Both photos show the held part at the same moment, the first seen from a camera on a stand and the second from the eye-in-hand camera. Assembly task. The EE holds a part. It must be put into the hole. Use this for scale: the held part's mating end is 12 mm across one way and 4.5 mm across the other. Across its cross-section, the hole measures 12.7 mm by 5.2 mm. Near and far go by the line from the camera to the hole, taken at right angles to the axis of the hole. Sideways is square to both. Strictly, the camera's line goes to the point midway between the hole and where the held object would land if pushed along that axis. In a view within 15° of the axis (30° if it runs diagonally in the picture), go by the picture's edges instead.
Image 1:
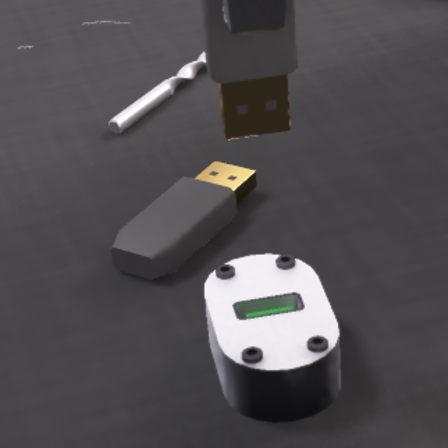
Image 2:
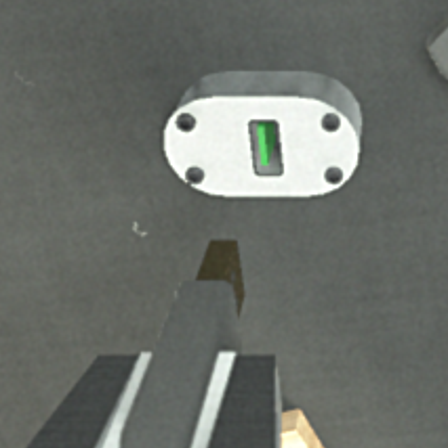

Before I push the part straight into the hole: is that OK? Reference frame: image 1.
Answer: Yes. It's lined up and straight, so slide it straight in.
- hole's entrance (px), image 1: (268,306)
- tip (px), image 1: (256,130)
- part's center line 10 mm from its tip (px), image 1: (252,80)
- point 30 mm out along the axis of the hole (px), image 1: (259,175)
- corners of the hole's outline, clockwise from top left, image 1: (235,304), (296,294), (302,308), (240,318)
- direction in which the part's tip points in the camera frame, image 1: [0.06, 0.79, 0.62]
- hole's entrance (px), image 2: (266,148)
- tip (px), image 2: (228,267)
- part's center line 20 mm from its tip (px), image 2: (199,356)
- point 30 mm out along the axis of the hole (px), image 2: (239,232)
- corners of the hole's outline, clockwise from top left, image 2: (250,122), (275,122), (281,173), (257,173)
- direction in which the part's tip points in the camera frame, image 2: [0.00, -0.51, 0.86]
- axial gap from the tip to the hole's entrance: 39.5 mm
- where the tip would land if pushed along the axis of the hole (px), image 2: (266,148)
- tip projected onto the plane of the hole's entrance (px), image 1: (269,306)
